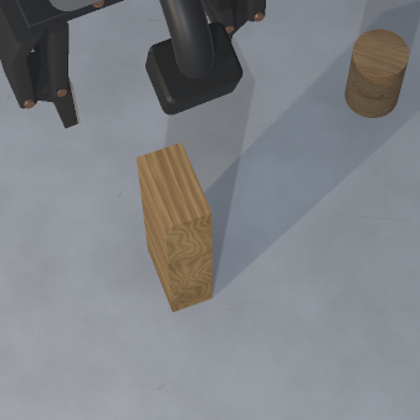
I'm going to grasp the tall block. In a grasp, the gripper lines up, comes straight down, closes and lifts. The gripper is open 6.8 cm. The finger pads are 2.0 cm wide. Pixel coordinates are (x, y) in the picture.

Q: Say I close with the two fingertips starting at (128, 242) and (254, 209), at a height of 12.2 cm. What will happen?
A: The fingers miss it, and close on air.
